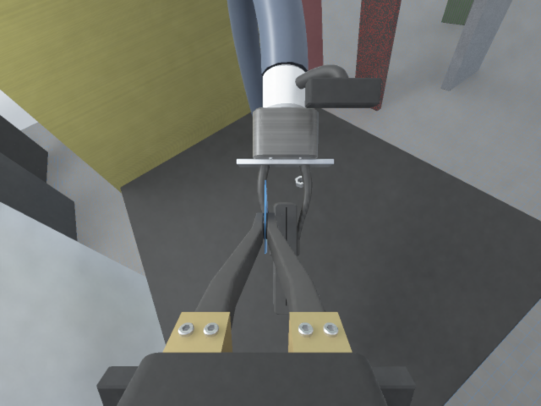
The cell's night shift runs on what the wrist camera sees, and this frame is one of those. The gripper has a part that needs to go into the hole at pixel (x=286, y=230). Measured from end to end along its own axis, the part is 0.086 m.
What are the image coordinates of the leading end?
(266, 226)
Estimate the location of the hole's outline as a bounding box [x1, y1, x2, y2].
[285, 208, 287, 253]
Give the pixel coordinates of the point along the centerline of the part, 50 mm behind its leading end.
(266, 221)
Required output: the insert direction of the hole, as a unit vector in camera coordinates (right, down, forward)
[0.00, -0.03, 1.00]
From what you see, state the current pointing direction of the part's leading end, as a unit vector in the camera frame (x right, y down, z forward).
[0.00, 0.20, 0.98]
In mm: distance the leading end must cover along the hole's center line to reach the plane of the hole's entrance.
Hard to tell when looking along the axis: roughly 0 to 23 mm. A look from the side would help.
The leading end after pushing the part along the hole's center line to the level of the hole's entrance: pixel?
(267, 225)
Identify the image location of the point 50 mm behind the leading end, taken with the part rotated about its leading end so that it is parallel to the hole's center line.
(266, 234)
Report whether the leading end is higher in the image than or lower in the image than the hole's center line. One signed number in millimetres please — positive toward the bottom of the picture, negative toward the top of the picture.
-6.4
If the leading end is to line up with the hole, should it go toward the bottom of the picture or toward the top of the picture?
down
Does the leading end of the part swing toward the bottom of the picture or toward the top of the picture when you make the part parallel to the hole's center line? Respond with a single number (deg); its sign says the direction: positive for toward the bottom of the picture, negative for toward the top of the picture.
-13
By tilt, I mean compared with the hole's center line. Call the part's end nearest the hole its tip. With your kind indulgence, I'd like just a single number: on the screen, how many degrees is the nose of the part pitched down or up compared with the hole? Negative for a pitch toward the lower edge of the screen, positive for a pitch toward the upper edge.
-13°
